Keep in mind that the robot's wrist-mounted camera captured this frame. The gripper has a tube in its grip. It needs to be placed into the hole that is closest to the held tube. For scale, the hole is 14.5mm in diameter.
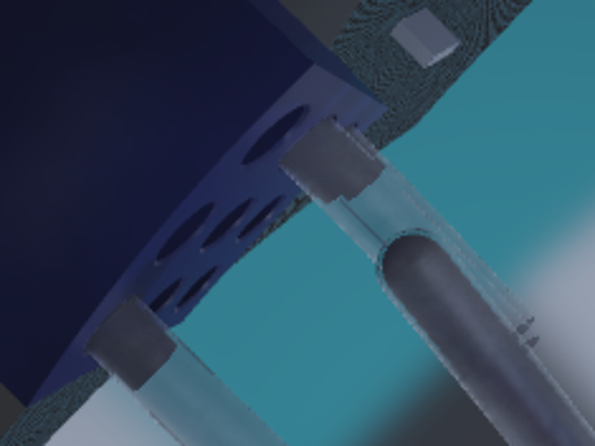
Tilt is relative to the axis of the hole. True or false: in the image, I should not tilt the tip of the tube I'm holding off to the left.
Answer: False
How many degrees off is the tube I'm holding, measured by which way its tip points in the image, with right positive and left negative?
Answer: 4°
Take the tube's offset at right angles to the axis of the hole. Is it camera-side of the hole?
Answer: No.
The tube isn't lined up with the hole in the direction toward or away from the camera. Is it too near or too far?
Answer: Too far
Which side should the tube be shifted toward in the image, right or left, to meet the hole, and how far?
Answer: Left, 2.1 mm
